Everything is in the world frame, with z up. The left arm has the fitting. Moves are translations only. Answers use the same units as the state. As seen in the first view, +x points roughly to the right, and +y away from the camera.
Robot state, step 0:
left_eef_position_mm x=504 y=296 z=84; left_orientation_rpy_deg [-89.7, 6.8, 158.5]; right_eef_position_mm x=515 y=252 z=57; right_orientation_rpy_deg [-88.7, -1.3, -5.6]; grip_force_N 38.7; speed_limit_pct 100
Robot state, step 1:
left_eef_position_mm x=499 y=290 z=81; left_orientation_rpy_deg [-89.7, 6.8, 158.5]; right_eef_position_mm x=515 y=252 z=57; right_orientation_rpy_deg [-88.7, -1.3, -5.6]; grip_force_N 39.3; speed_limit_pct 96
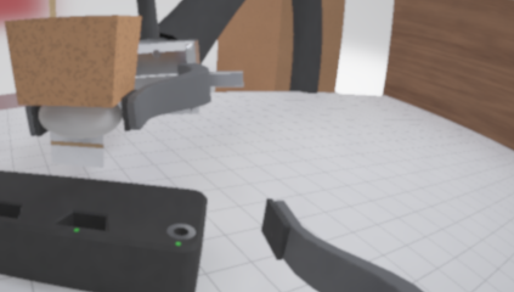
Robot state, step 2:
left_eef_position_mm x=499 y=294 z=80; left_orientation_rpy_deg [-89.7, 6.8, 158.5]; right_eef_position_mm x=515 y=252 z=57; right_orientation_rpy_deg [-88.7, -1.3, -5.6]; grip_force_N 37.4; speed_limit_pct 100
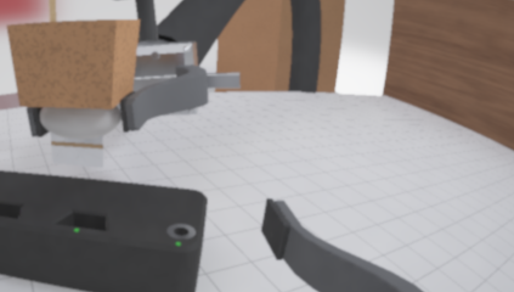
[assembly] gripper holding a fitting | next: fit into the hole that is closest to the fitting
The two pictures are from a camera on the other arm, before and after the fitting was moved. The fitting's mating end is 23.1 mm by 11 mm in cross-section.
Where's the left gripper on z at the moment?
80

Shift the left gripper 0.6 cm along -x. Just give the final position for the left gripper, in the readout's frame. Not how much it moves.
x=493 y=294 z=80
